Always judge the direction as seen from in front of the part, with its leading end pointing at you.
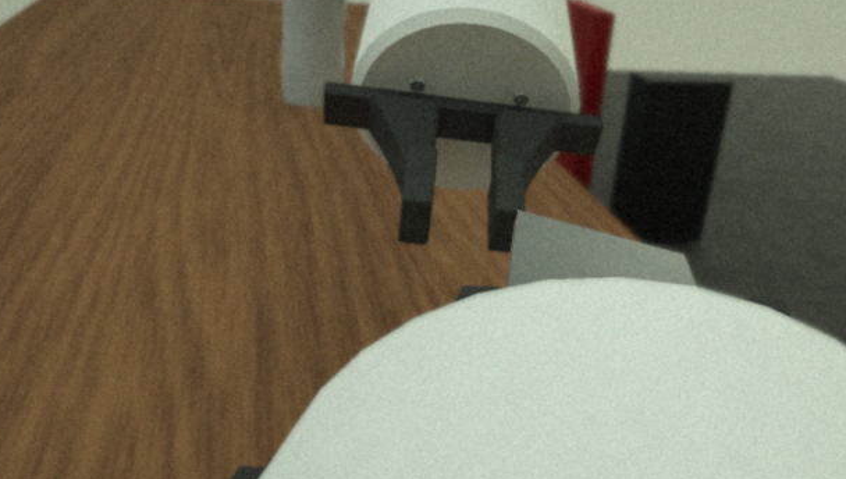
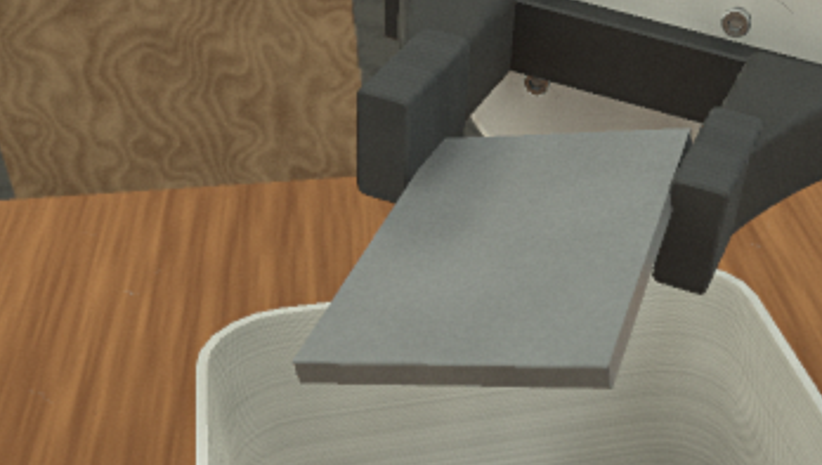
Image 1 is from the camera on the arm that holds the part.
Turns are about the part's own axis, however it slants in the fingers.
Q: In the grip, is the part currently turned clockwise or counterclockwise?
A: counterclockwise
